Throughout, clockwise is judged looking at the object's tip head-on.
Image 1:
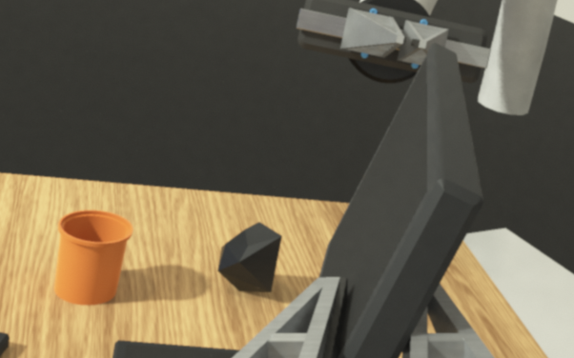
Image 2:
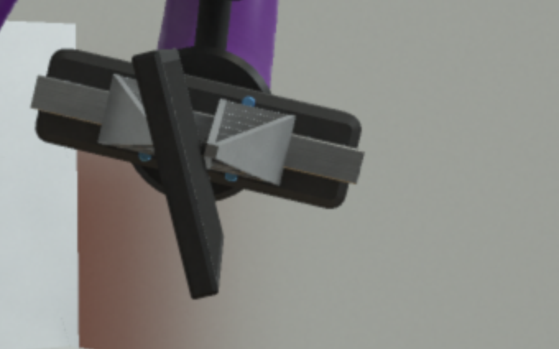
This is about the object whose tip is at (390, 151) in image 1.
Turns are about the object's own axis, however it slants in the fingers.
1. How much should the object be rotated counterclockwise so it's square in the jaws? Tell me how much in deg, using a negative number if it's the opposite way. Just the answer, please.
-27.0

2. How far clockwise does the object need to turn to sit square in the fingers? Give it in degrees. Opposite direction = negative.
27.0
